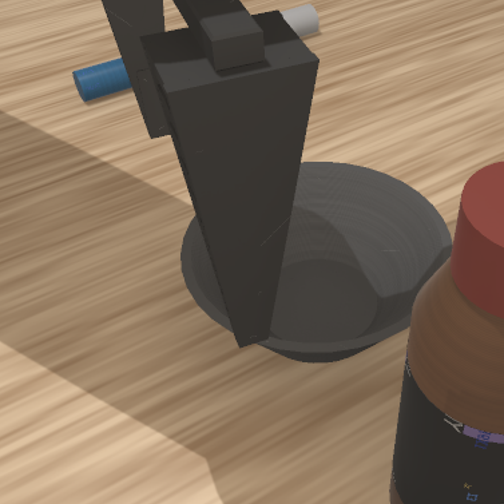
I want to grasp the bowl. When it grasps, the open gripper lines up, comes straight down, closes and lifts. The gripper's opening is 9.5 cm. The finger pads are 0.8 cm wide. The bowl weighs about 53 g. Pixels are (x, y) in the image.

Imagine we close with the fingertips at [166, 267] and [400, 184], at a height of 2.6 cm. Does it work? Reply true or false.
true
